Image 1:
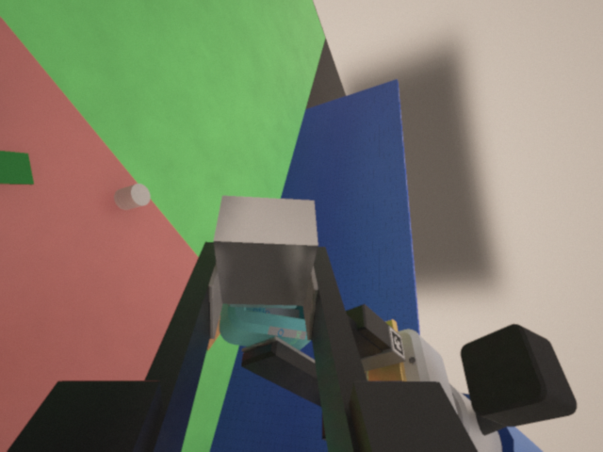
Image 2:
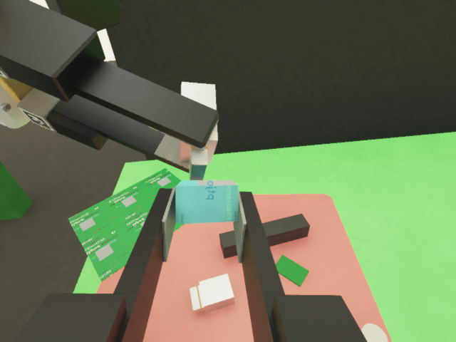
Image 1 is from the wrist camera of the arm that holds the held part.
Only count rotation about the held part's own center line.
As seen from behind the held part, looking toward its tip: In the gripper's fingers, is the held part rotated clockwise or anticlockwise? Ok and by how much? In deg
0°
